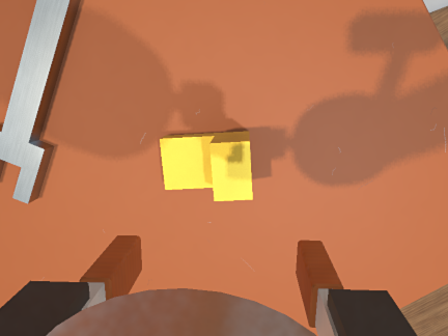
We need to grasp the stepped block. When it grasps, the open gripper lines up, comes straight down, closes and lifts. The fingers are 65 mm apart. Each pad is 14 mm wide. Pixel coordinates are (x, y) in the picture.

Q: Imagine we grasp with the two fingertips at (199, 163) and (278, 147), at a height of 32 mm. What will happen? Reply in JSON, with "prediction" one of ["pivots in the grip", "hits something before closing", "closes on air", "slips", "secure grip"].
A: {"prediction": "secure grip"}
